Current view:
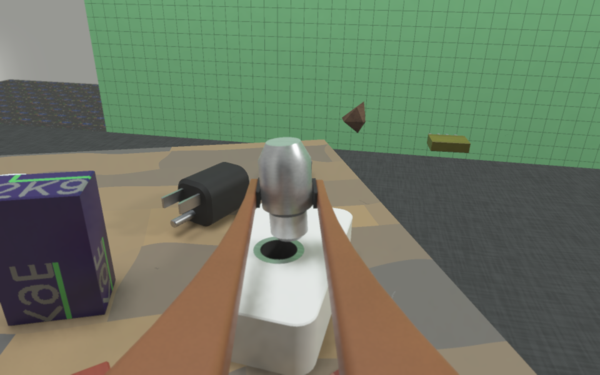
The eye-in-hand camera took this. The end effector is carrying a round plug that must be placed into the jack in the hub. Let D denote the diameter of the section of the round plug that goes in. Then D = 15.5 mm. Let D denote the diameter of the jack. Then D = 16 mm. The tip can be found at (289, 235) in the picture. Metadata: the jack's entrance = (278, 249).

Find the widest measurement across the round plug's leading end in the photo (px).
26 px
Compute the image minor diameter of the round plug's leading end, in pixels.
12 px
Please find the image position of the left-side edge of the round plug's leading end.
(276, 236)
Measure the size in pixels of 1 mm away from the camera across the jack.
1.3
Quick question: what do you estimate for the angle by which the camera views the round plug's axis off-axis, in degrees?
62.9°
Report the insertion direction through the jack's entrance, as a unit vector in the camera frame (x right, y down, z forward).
[-0.02, 0.91, 0.41]
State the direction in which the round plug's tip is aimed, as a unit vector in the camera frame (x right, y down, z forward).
[0.05, 0.93, 0.35]
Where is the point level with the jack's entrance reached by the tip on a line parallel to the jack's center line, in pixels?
(289, 251)
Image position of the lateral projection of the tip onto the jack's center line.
(278, 233)
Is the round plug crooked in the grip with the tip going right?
yes
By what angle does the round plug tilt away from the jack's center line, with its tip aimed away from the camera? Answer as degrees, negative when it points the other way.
-3.3
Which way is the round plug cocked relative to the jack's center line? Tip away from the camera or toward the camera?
toward
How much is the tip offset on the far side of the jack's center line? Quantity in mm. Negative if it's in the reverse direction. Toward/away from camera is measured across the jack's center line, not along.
-2
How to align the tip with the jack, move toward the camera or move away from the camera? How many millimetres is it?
away, 2 mm
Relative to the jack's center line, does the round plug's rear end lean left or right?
left
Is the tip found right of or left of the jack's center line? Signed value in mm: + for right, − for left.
5
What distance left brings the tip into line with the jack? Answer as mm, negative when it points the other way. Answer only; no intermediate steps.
5
